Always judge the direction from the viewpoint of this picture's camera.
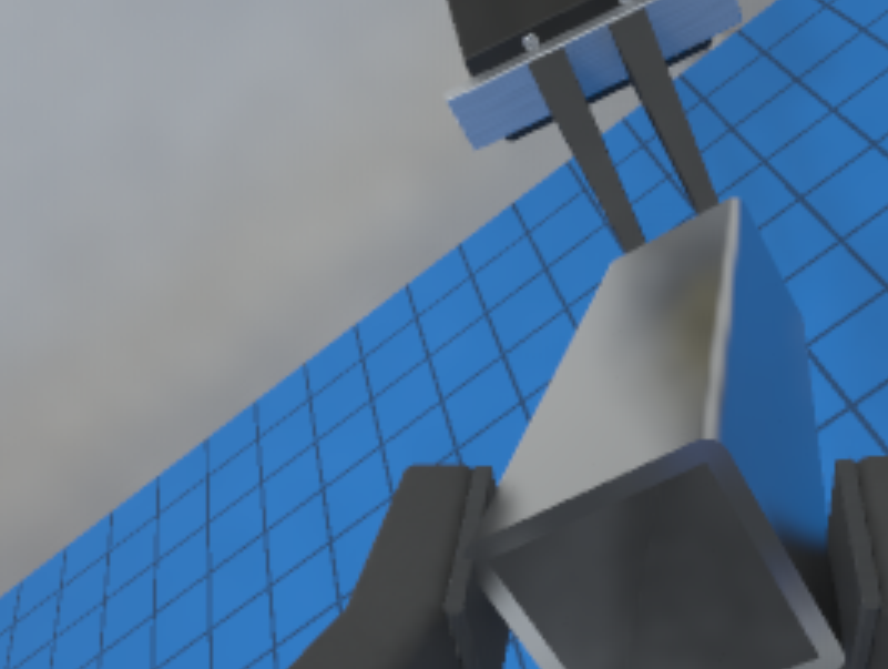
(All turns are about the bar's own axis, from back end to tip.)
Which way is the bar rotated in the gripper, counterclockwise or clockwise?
counterclockwise

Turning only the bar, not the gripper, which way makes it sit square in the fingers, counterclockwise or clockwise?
clockwise
